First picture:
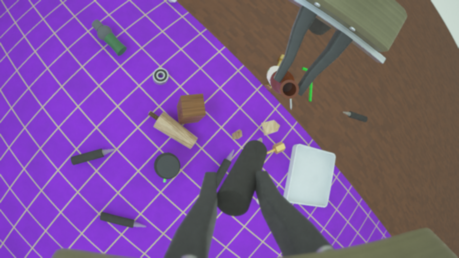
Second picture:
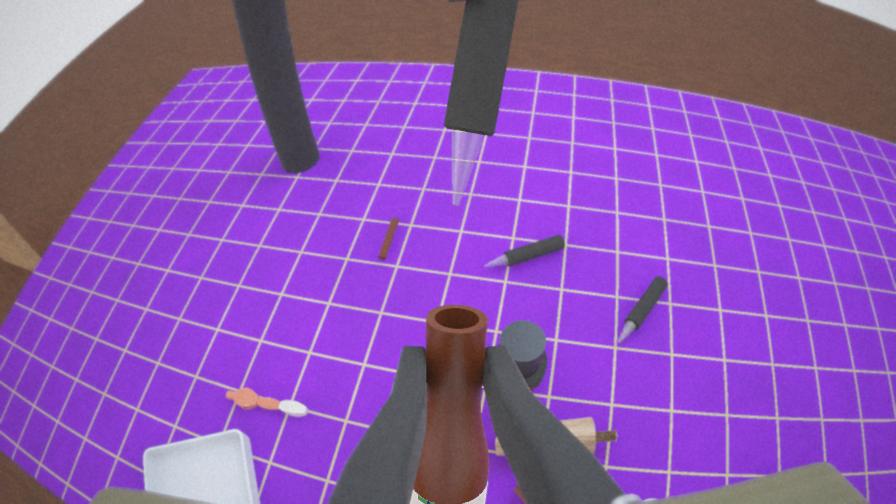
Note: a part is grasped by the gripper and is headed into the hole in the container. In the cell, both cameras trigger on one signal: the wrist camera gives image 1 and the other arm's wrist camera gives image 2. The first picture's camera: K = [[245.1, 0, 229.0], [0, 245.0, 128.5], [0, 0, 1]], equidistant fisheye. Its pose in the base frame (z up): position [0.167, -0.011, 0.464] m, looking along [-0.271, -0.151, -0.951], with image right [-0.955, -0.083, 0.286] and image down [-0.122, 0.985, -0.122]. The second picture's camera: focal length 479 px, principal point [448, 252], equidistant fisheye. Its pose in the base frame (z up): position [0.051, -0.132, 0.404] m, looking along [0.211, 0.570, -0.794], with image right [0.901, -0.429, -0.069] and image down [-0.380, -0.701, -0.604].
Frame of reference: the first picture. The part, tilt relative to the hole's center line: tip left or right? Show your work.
Tip at [260, 139]
50 mm back along its center line: [248, 167]
If it were straight, that would be at [261, 167]
The difference has a component of 13.9 px left
At about 1.69 px/mm, that's 13.9 / 1.69 = 8.2 mm
Its tail end leans asin(8.2 / 50) = 9° that way, so its tip points right
=> Right

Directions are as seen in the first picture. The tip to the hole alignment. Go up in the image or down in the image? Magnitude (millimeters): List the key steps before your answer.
Tip at [260, 139], hole at [289, 89]
Gap along the axis ≈ 18.5 mm
Pushed straight in, it lands at [260, 131]
Its miss has a component of 43.4 px down in the image
Scale that way ≈ 1.17 px/mm
Offset = 43.4 / 1.17 = 37.1 mm
=> Up, 37.1 mm
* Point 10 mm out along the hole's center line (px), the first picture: [291, 91]
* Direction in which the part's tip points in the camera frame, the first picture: [0.26, -0.30, 0.92]
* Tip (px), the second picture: [455, 204]
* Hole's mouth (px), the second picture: [456, 318]
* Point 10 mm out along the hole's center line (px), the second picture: [458, 282]
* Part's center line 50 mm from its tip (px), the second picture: [482, 53]
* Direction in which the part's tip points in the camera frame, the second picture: [-0.17, 0.95, 0.25]
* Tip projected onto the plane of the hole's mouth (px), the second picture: [453, 257]
